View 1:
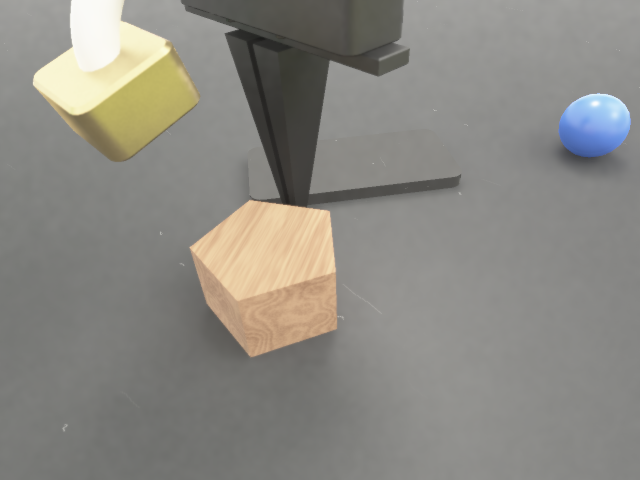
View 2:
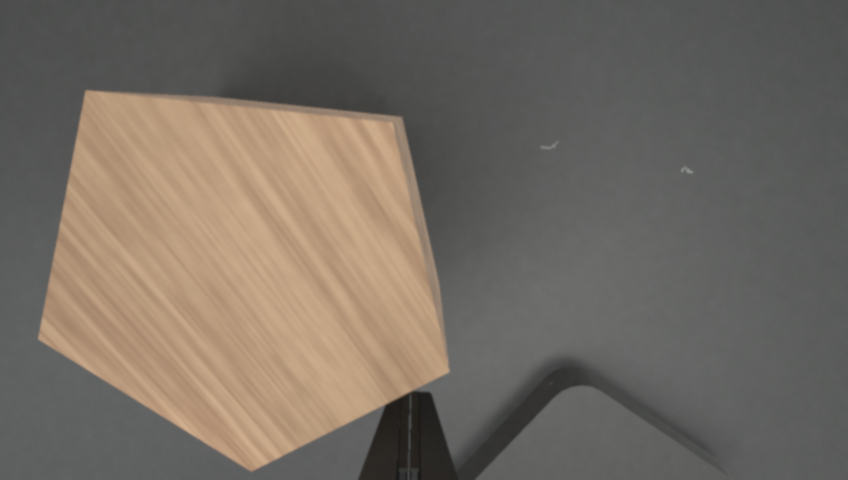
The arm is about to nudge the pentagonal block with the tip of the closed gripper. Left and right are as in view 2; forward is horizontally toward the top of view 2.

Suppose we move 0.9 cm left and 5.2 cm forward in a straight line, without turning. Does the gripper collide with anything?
Yes.
